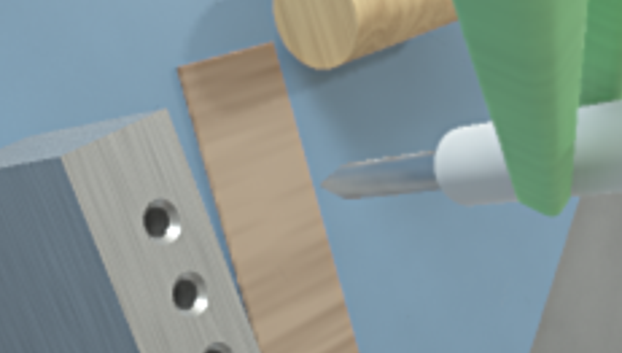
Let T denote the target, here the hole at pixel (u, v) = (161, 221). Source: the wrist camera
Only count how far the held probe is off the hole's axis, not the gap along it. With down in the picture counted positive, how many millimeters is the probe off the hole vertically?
-2 mm
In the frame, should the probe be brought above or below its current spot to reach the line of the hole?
Below
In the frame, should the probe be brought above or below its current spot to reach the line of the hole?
Below
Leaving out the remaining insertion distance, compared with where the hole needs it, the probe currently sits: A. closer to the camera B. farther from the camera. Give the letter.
A
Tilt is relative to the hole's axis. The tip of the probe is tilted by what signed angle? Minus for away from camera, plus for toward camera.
-19°
